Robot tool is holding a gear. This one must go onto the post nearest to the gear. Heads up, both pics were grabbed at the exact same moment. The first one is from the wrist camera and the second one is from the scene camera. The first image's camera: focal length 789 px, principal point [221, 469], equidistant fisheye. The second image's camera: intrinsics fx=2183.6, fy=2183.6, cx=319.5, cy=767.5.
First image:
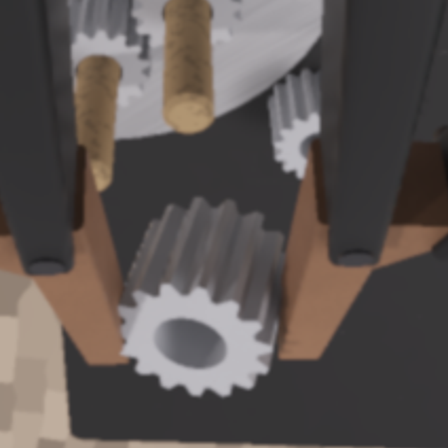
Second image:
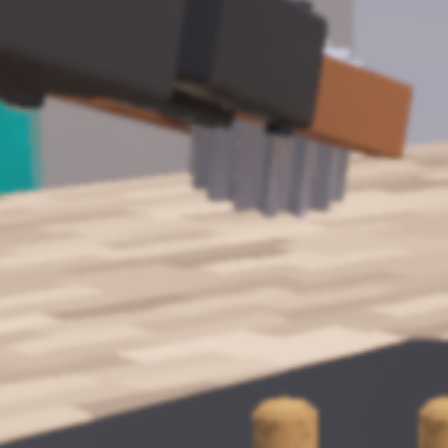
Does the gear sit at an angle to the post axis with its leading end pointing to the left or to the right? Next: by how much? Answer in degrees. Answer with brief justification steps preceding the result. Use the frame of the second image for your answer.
Leading end at [267, 184]
10 mm back along its center line: [273, 131]
If it were straight, that would be at [266, 127]
The difference has a component of 6.6 px to the right
At about 5.64 px/mm, that's 6.6 / 5.64 = 1.2 mm
Its tail end leans asin(1.2 / 10) = 7° that way, so its leading end points to the left
Answer: 7 degrees left
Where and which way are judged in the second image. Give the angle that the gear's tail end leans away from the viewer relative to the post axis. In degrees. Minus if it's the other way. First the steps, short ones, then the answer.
If it were straight, the gear would be seen about 81° from end-on
It's seen about 67° from end-on
Its tail end leans 81 - 67 = 14° toward the viewer, so its leading end points away from the viewer
Answer: -14
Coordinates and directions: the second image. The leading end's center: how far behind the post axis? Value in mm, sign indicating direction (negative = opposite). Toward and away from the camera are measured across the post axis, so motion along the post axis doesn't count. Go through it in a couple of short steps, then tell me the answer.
The second image: leading end at [267, 184], post at [285, 404]
The first image: leading end at [217, 255], post at [188, 117]
Let g be the gap along the axis, d the offset away from the second image's camera, and s the offset to the right in the second image
s ≈ -2.9 mm
In the second image it looks 39.0 mm out along the axis: 0.97 g + 0.25 d = 39.0
In the first image it looks 5.3 mm across the axis (right is positive): 0.61 d - 0.79 s = 5.3
Solving: g = 38.9 mm, d = 4.9 mm
Answer: 4.9
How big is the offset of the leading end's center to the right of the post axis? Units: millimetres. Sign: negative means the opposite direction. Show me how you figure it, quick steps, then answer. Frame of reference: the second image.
Leading end at [267, 184], post at [285, 404]
Gap along the axis ≈ 39.0 mm
Pushed straight on, it lands at [269, 398]
Its miss has a component of 15.7 px to the left
Scale that way ≈ 5.38 px/mm
Offset = 15.7 / 5.38 = 2.9 mm
Answer: -2.9
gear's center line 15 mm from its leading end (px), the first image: [200, 311]
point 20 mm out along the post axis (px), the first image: [189, 179]
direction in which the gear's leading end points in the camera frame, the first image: [0.21, -0.83, 0.52]
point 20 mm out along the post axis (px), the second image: [284, 296]
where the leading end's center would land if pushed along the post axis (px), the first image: [212, 124]
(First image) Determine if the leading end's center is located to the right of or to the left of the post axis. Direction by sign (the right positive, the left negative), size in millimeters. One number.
5.2
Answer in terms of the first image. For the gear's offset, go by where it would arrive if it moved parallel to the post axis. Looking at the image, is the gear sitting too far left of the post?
No
